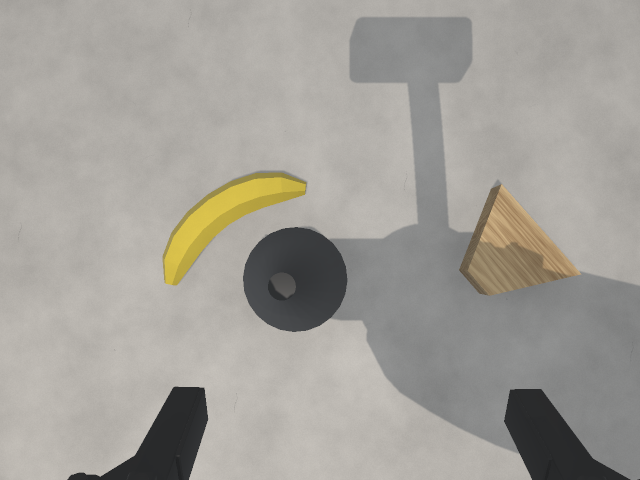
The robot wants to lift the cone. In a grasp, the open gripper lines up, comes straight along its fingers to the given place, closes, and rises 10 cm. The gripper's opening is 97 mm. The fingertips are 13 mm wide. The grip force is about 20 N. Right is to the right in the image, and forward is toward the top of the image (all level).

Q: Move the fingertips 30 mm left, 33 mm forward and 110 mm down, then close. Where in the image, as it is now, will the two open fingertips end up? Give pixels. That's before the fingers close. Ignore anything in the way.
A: [205, 285] and [376, 285]

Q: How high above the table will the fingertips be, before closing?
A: 95 mm

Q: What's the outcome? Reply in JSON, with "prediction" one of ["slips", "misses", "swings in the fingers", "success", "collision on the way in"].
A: {"prediction": "success"}

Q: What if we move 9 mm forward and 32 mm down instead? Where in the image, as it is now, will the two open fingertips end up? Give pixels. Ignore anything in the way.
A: [227, 355] and [474, 357]

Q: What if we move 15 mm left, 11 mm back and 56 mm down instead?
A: [205, 390] and [424, 391]

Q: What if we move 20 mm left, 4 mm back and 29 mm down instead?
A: [174, 390] and [424, 392]

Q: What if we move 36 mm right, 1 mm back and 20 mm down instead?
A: [317, 388] and [584, 390]

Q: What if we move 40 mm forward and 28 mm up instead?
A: [181, 283] and [545, 284]

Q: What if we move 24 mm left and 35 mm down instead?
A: [169, 376] and [410, 377]

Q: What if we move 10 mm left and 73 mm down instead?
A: [224, 357] and [425, 358]

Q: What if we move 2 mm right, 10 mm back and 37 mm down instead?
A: [235, 399] and [476, 401]
